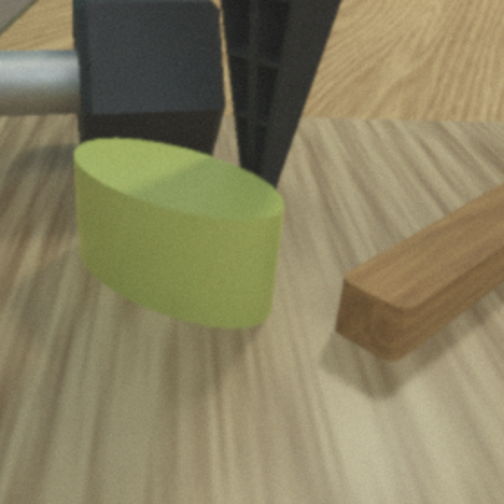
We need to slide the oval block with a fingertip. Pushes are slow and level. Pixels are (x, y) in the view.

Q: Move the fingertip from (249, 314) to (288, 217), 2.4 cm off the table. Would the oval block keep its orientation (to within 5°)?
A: No.

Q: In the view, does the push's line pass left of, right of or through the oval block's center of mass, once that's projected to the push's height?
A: Right of it

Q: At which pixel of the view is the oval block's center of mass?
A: (170, 226)

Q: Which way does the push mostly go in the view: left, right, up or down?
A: up
